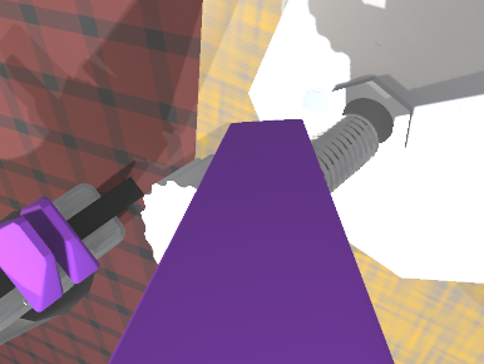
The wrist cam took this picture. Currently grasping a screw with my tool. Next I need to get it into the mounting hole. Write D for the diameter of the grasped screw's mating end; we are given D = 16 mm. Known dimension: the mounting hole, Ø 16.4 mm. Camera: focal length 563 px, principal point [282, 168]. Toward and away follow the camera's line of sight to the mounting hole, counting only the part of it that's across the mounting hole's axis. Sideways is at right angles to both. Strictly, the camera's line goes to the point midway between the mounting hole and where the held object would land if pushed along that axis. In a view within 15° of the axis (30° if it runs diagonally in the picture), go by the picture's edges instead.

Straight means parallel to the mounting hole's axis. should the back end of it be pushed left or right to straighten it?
right
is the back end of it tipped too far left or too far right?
left
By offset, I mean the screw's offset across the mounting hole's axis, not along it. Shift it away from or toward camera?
Toward
